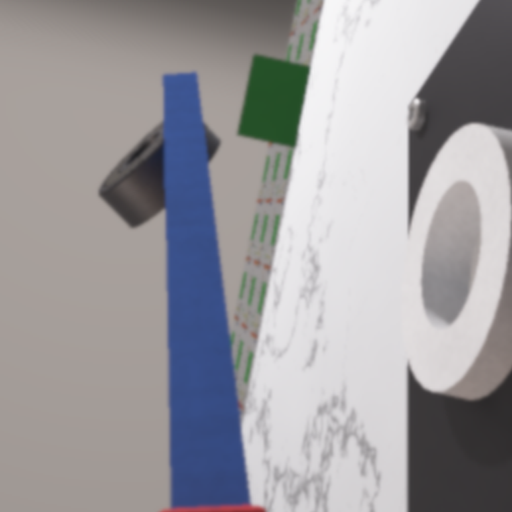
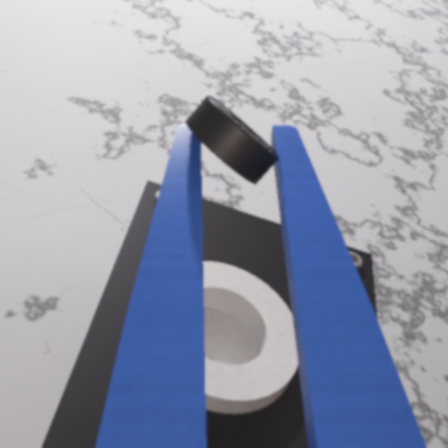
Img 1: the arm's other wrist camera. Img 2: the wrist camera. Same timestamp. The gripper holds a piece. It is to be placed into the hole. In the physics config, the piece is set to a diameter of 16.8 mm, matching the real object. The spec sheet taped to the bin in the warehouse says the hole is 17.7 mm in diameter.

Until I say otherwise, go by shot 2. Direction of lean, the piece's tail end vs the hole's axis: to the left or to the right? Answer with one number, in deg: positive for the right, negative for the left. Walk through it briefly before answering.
Leading end at (220, 152)
10 mm back along its center line: (258, 109)
If it were straight, that would be at (237, 106)
The difference has a component of 19.7 px to the right
At about 5.82 px/mm, that's 19.7 / 5.82 = 3.4 mm
Its tail end leans asin(3.4 / 10) = 20° that way, so its leading end points to the left
Final answer: +20

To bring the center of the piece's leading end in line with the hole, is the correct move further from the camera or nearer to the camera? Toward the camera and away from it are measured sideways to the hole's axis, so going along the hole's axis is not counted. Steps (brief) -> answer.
Shot 2: leading end at (220, 152), hole at (222, 323)
Shot 1: leading end at (174, 182), hole at (449, 253)
Let g be the gap along the axis, d the offset away from shot 2's camera, and s the offset to the right in shot 2
s ≈ -11.9 mm
In shot 2 it looks 25.8 mm out along the axis: 0.67 g + 0.74 d + 0.05 s = 25.8
In shot 1 it looks -1.2 mm across the axis (down is positive): -0.92 d - 0.38 s = -1.2
Solving: g = 32.5 mm, d = 6.2 mm
Final answer: Nearer

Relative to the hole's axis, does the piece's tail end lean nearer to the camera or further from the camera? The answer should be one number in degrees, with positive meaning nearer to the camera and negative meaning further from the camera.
-28

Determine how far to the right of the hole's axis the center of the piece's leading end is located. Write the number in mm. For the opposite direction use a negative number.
-11.9
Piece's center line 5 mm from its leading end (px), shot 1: (149, 155)
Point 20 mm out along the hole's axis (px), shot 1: (282, 216)
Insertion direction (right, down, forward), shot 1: [0.98, 0.22, -0.02]
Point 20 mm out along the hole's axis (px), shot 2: (254, 250)
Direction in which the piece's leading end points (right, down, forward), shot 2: [-0.65, 0.75, 0.08]
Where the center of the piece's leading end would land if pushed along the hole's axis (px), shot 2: (176, 277)
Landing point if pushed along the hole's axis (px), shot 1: (414, 236)
